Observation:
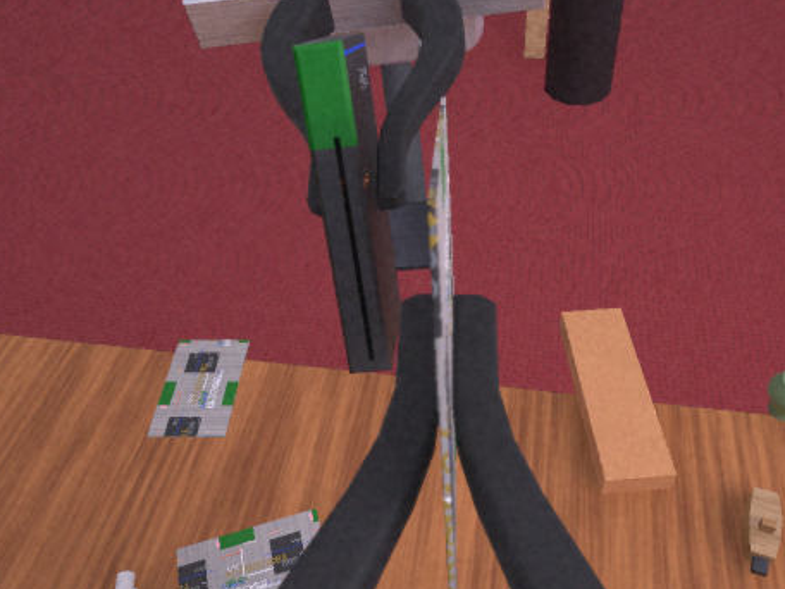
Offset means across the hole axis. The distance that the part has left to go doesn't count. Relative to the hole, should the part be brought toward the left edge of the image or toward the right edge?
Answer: It should be brought toward the left edge.

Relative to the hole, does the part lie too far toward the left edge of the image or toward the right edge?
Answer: It lies too far toward the right edge.

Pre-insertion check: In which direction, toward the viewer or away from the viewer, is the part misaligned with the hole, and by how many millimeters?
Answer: Toward the viewer, 13.2 mm

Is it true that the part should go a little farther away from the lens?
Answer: Yes

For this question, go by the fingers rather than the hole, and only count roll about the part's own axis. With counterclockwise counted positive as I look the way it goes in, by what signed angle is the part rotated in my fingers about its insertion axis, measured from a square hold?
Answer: 3°

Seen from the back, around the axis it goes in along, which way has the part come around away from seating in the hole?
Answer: Clockwise

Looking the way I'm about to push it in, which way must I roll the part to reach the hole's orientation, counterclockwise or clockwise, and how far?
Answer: Counterclockwise, 3°.

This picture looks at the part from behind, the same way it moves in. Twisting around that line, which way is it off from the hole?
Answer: Clockwise.
